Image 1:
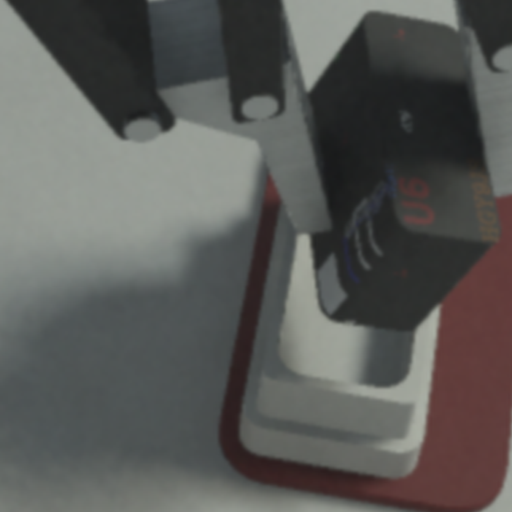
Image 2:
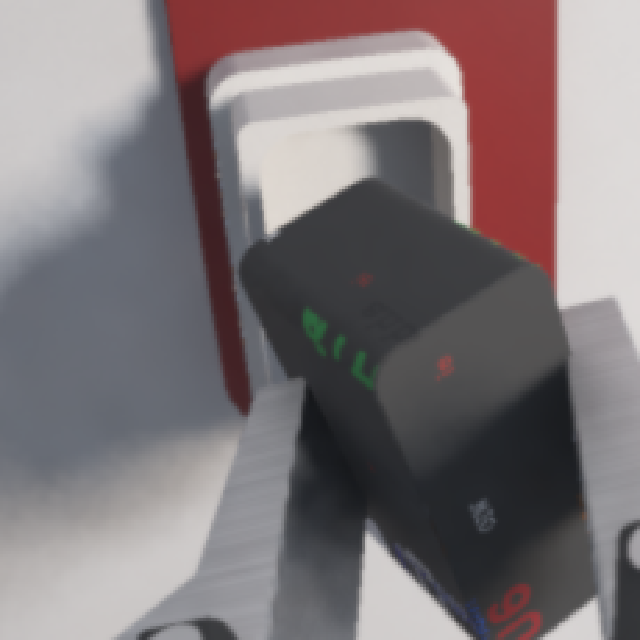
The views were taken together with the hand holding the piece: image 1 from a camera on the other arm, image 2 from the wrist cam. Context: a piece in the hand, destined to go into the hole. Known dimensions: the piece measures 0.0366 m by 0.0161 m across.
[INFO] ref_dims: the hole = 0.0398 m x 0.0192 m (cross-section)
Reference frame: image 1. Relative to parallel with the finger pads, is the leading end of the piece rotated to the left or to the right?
Left
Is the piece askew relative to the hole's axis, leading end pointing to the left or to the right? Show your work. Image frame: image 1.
Leading end at (355, 216)
20 mm back along its center line: (417, 139)
If it were straight, that would be at (370, 131)
The difference has a component of 47.1 px to the right
At about 7.33 px/mm, that's 47.1 / 7.33 = 6.4 mm
Its rear end leans asin(6.4 / 20) = 19° that way, so its leading end points to the left
So: Left
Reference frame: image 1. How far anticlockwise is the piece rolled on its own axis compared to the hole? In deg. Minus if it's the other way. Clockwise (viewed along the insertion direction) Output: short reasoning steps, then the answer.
Across its leading end, its midline runs from (304, 208) to (404, 223)
Matched to the hole, that would run from (304, 196) to (405, 236)
So it's rolled about 16° anticlockwise
So: 16
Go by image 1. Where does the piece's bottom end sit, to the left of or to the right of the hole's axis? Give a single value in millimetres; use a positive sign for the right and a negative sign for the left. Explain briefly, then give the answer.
Leading end at (355, 216), hole at (358, 266)
Gap along the axis ≈ 12.3 mm
Pushed straight in, it lands at (346, 264)
Its miss has a component of 12.7 px to the left
Scale that way ≈ 6.78 px/mm
Offset = 12.7 / 6.78 = 1.9 mm
So: -1.9
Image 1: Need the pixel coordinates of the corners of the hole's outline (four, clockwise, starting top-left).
(313, 149), (437, 170), (407, 393), (273, 369)
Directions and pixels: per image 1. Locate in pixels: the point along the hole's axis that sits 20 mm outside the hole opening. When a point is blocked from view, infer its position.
(374, 186)
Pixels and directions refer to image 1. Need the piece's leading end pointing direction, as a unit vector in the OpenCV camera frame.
[-0.41, 0.60, 0.69]
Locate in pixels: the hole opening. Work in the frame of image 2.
(368, 302)
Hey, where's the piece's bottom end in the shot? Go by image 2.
(372, 367)
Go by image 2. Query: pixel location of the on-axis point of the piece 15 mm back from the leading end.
(457, 436)
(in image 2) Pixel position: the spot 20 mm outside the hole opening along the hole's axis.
(408, 406)
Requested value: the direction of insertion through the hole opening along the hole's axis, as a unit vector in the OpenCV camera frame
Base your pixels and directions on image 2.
[-0.24, -0.59, 0.77]
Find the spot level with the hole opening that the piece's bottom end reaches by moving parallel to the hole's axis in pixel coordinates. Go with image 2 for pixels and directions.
(350, 306)
